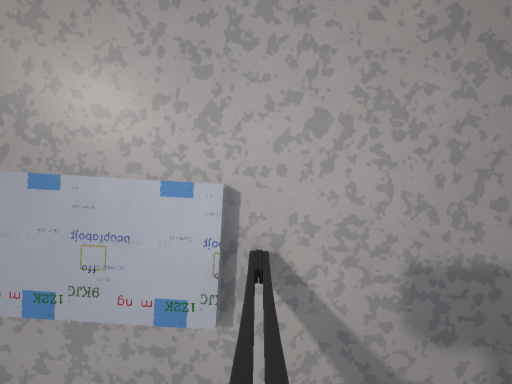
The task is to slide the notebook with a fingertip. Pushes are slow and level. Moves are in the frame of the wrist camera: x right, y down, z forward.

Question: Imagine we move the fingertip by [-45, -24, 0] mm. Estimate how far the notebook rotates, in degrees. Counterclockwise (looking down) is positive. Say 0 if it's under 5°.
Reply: 10

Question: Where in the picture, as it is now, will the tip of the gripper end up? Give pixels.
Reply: [187, 218]

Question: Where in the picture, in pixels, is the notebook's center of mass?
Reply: [112, 247]
